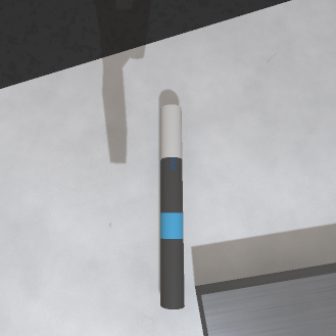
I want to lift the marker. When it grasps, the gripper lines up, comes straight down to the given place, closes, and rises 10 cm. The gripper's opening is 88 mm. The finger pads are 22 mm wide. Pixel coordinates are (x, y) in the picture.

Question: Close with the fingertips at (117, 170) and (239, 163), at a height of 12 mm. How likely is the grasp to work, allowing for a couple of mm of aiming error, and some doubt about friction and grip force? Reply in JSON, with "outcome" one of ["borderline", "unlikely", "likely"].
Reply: {"outcome": "borderline"}
